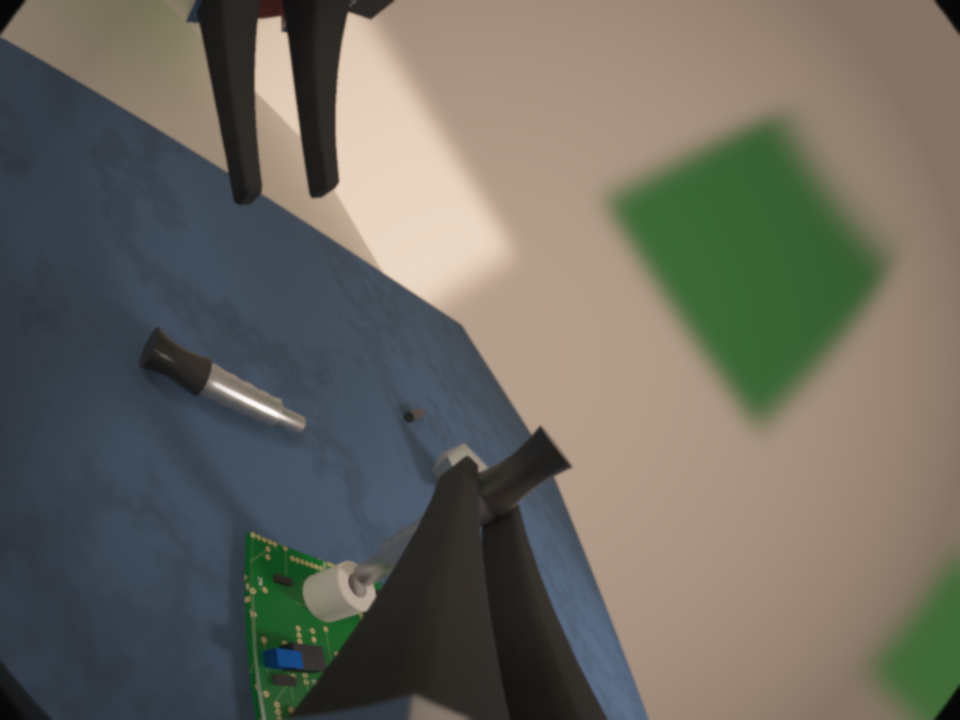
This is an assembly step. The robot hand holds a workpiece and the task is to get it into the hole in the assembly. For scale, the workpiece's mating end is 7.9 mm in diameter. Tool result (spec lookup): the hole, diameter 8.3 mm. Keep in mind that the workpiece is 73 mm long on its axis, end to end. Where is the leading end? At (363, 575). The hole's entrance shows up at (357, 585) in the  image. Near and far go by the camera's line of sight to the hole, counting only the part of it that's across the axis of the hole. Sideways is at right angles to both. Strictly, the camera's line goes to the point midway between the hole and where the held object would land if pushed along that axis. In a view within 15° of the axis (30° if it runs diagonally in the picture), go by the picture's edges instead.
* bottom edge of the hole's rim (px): (363, 597)
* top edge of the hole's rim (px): (351, 573)
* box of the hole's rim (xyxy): [347, 573, 366, 597]
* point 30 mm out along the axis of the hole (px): (435, 551)
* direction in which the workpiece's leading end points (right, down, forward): [-0.78, 0.62, 0.07]
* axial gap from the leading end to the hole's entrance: 1 mm
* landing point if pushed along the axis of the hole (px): (362, 575)
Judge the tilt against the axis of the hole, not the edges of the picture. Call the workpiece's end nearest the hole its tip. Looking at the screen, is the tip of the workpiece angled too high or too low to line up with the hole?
Too low
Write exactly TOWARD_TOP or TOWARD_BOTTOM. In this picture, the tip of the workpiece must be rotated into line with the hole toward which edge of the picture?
TOWARD_TOP
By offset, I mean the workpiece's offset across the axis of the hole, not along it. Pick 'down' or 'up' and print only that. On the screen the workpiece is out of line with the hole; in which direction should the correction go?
down
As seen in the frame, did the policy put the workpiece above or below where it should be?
Above
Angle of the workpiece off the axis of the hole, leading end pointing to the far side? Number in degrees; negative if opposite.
3
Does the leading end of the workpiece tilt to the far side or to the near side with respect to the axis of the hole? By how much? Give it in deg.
far side, 3°
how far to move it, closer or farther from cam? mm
closer, 4 mm
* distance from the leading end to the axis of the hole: 5 mm
